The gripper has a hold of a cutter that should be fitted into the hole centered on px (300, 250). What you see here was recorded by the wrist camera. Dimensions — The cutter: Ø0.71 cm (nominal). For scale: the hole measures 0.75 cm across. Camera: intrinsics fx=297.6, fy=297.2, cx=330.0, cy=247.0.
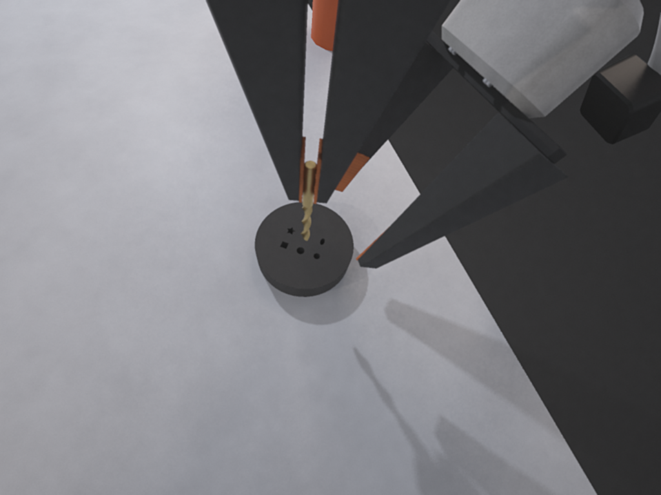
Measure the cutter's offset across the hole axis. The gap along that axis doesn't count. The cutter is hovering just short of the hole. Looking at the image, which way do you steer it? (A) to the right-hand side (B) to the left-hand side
B

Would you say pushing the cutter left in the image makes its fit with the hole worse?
No

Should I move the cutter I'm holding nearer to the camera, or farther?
I should move it farther.

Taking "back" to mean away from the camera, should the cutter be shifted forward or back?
back
